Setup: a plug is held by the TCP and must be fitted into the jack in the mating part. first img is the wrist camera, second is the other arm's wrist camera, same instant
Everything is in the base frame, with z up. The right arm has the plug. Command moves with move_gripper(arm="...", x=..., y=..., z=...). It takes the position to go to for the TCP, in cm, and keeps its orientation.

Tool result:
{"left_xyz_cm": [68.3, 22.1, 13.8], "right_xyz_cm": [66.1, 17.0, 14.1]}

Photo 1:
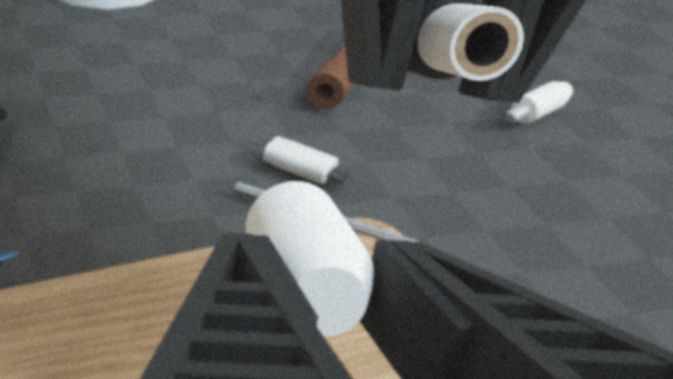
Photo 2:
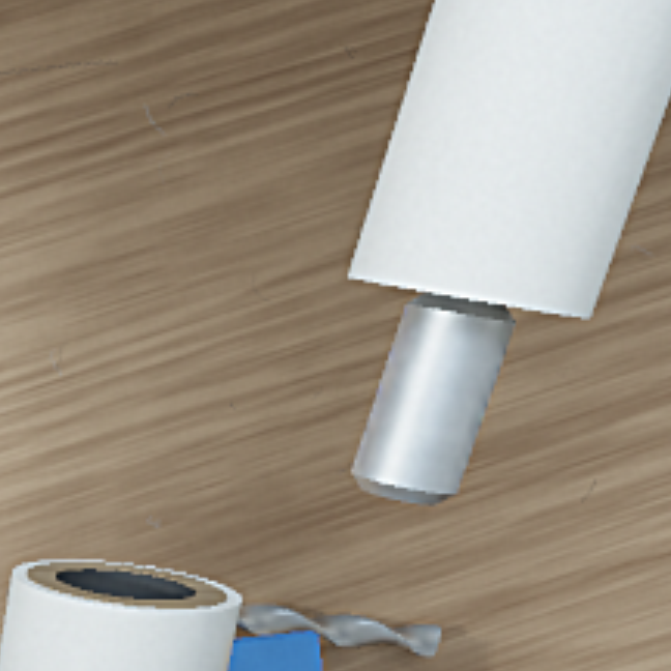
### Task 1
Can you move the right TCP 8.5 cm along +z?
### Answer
move_gripper(arm="right", x=66.1, y=17.0, z=22.6)
